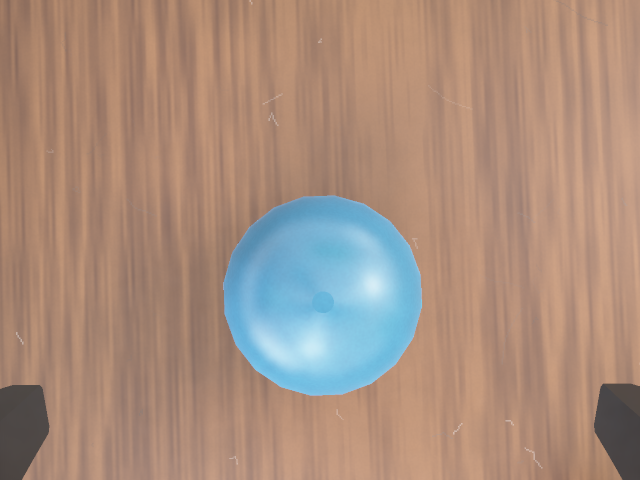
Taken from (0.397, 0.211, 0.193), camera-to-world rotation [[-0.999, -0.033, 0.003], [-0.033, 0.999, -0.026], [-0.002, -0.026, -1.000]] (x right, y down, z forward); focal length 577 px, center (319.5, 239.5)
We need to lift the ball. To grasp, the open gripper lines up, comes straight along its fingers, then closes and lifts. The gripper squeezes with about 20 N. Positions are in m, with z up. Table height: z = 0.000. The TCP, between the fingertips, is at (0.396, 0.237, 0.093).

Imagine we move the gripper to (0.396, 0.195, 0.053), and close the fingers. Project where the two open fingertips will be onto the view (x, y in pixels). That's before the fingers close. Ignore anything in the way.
(129, 189) and (520, 188)

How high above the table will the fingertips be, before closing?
0.053 m

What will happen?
The fingers miss it, and close on air.

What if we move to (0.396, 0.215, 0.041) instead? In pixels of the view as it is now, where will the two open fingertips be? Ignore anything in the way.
(143, 269) and (505, 268)
